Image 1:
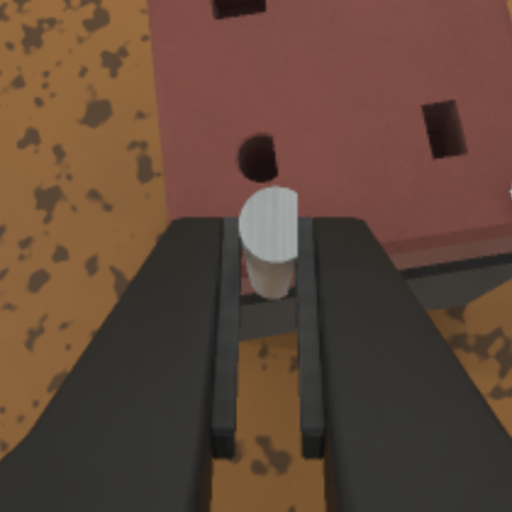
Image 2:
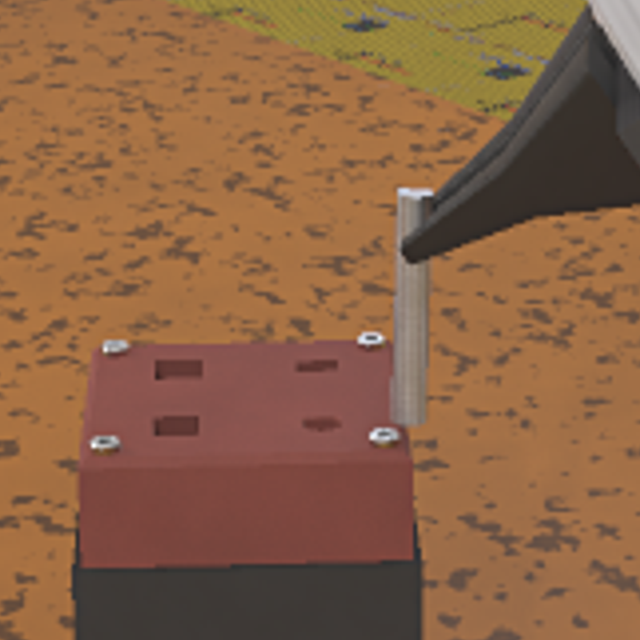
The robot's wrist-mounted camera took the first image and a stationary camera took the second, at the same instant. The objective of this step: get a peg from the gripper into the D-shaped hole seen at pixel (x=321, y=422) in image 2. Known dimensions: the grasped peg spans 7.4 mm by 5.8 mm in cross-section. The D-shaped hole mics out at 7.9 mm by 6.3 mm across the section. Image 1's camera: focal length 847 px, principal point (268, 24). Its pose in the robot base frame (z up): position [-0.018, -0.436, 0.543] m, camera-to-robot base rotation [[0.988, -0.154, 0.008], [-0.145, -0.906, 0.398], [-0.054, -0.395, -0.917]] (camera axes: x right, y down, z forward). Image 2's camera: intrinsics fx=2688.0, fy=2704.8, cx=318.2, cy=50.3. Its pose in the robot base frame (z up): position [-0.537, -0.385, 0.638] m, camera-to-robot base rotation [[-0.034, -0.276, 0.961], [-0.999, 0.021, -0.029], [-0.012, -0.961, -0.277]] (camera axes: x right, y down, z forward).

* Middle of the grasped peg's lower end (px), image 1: (273, 273)
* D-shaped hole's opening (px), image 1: (261, 158)
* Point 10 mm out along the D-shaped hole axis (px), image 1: (257, 141)
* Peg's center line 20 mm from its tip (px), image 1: (274, 258)
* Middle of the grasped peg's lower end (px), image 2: (409, 420)
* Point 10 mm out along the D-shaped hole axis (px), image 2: (320, 377)
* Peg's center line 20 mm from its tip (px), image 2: (411, 328)
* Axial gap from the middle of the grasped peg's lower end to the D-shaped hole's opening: 0 mm
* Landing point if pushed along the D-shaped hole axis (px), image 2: (409, 421)
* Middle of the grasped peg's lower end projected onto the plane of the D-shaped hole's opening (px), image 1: (273, 274)

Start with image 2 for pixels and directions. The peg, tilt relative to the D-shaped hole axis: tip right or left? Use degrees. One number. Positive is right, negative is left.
-2

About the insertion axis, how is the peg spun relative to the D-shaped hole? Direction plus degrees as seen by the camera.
CW 8°

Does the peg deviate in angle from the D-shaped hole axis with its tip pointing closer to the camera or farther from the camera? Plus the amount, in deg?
3° closer

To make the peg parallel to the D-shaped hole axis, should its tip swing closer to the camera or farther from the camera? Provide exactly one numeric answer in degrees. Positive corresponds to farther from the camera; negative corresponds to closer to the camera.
3

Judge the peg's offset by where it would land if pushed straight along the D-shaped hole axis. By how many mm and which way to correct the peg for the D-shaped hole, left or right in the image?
18 mm left
